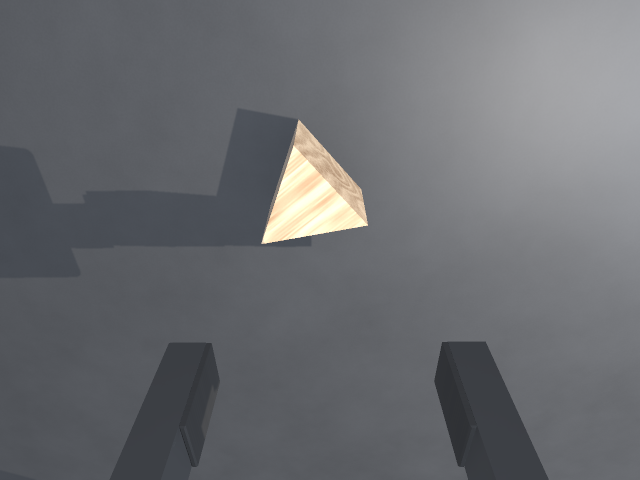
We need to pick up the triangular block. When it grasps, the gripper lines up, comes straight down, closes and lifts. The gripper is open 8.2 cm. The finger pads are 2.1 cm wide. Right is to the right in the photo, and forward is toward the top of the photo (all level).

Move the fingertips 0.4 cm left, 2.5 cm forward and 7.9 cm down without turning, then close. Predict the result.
It's held firmly, and lifts cleanly.

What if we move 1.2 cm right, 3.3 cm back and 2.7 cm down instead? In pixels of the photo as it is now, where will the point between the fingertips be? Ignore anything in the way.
(350, 364)

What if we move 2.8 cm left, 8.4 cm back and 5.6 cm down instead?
(277, 385)
